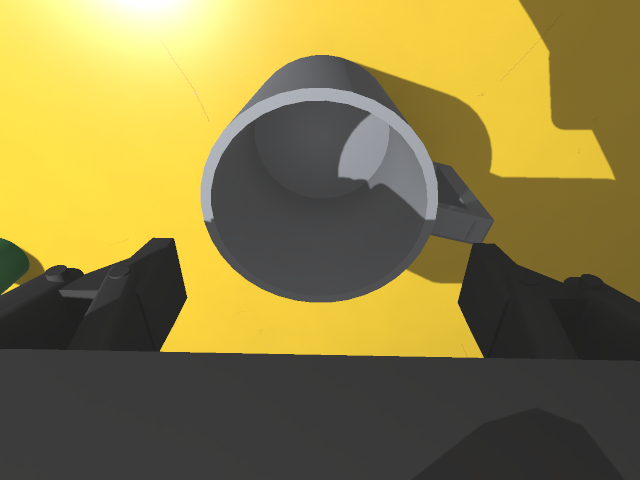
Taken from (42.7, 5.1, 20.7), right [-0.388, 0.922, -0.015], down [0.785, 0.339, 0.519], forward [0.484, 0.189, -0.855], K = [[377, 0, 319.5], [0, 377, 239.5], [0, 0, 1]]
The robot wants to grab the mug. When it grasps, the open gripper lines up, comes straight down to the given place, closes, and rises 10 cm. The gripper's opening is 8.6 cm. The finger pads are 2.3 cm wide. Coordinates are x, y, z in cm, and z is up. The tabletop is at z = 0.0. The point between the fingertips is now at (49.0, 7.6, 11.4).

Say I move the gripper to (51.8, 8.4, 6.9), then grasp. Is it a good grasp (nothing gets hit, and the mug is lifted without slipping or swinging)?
No.

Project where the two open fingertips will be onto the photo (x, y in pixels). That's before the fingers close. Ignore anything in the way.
(218, 263) and (411, 266)

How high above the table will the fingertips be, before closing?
6.9 cm
